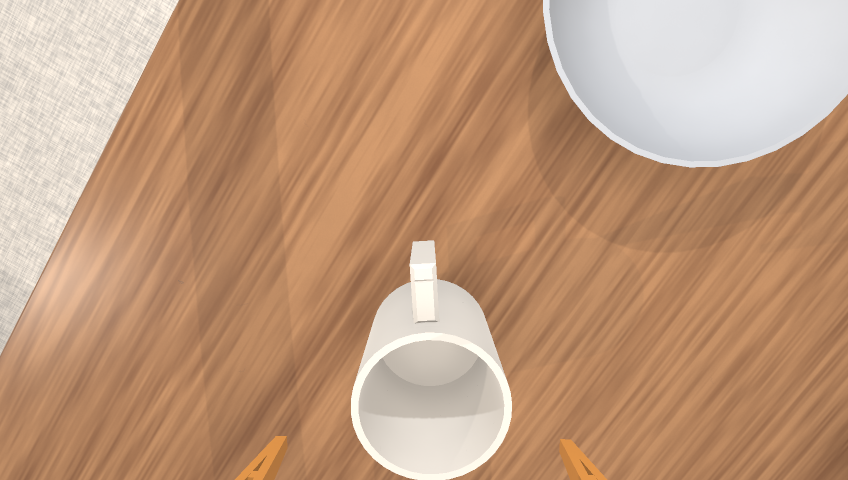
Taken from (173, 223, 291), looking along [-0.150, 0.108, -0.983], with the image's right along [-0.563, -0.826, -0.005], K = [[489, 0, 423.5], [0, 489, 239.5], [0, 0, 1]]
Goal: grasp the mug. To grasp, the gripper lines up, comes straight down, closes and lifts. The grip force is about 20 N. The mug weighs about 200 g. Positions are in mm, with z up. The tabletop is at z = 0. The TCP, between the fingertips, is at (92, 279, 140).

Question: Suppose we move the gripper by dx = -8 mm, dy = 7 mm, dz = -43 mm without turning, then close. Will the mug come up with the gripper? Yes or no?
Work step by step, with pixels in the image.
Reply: Open fingertips: (312, 404) and (528, 407)
Their height above the table: 97 mm
Way in: clear.
Between the pads: nothing. They close 8 mm short of it.
Answer: No
